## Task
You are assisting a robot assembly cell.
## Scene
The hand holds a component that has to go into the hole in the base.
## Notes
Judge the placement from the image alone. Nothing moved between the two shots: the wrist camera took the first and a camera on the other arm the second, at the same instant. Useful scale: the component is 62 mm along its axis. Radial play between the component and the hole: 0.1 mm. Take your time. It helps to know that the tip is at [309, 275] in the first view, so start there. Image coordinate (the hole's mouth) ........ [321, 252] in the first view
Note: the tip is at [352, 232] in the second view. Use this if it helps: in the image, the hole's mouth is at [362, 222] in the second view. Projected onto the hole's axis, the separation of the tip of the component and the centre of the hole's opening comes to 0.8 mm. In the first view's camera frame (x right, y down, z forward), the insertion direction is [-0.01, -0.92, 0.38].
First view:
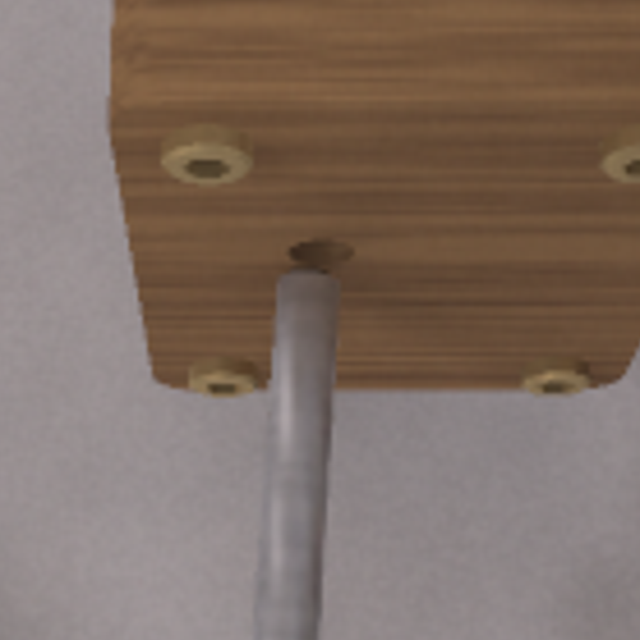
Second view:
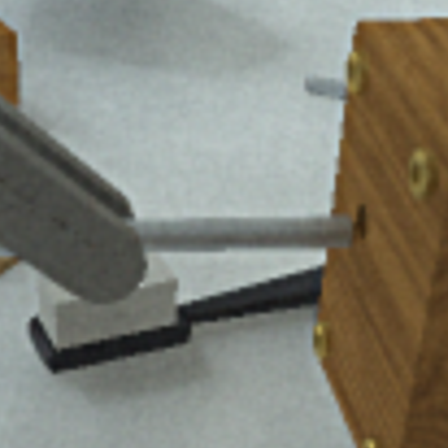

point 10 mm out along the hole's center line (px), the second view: [284, 226]
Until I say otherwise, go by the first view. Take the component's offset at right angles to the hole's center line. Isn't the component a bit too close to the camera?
No
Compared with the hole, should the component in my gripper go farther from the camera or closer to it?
It should go closer to the camera.
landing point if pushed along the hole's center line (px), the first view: [309, 263]
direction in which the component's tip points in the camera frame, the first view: [0.06, -0.92, 0.38]
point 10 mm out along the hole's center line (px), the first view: [323, 399]
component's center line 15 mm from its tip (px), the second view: [234, 234]
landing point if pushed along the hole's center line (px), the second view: [358, 231]
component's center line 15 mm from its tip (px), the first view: [295, 496]
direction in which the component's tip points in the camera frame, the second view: [0.99, -0.04, 0.15]
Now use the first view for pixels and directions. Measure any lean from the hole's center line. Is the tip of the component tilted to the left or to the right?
The tip is tilted to the right.
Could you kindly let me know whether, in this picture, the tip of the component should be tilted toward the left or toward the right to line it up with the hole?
The tip should be tilted toward the left.
